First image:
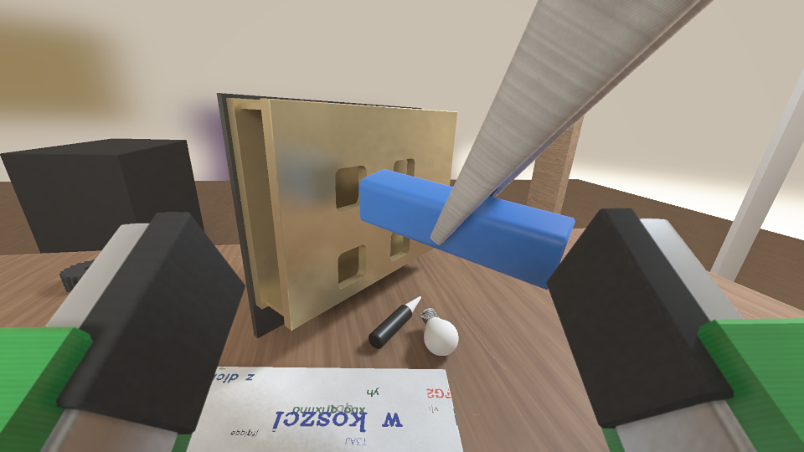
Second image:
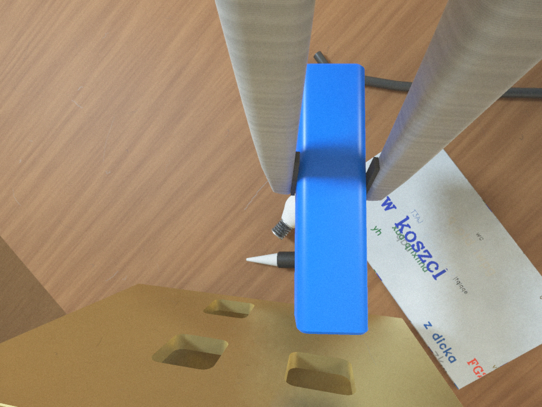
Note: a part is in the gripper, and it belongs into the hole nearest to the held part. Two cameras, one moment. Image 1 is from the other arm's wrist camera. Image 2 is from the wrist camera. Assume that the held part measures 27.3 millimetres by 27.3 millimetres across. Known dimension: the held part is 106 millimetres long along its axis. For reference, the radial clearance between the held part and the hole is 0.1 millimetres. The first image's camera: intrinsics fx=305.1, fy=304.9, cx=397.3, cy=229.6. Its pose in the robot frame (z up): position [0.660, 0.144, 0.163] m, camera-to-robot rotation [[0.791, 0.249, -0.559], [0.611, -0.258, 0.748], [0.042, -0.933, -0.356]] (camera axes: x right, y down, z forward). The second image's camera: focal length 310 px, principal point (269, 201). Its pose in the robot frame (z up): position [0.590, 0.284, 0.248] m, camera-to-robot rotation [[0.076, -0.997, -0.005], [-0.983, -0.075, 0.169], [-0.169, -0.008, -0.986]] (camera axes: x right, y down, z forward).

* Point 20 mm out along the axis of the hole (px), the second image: (323, 323)
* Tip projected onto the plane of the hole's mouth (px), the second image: (324, 371)
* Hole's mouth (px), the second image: (319, 371)

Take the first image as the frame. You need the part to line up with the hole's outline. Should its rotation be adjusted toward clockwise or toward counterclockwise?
It should be adjusted toward clockwise.

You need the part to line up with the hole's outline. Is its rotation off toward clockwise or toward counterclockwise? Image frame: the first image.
It's off toward counterclockwise.

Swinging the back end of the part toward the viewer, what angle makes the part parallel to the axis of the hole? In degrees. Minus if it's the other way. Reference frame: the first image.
+6

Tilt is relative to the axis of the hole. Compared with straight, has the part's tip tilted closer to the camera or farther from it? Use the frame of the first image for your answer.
Closer to the camera.
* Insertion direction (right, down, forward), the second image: [-0.08, 1.00, 0.01]
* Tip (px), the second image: (328, 324)
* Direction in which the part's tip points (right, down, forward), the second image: [-0.01, 1.00, -0.09]
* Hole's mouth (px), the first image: (351, 188)

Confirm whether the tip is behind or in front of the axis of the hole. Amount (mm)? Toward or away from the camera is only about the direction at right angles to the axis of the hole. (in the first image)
1.9 mm in front

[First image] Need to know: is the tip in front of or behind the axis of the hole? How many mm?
1.9 mm in front
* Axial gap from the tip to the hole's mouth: 19.9 mm
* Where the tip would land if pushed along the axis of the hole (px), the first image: (349, 188)

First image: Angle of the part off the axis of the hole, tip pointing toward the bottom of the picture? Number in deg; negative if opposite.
-3

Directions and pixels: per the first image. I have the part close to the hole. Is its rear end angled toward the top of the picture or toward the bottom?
Bottom
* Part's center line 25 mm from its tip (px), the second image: (328, 263)
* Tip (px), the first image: (372, 194)
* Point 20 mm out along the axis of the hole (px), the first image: (375, 194)
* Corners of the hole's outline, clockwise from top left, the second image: (290, 350), (350, 360), (357, 397), (282, 384)
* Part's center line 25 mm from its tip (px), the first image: (407, 205)
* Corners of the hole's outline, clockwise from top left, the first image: (334, 169), (366, 164), (366, 204), (336, 213)

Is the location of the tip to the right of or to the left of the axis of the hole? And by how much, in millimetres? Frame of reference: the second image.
2.0 mm right

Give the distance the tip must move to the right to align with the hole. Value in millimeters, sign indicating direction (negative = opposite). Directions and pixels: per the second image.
-2.0
